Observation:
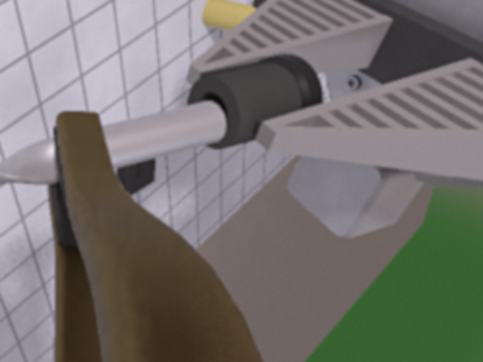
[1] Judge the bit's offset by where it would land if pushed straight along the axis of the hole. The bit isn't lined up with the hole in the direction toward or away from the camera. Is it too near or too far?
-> Too near
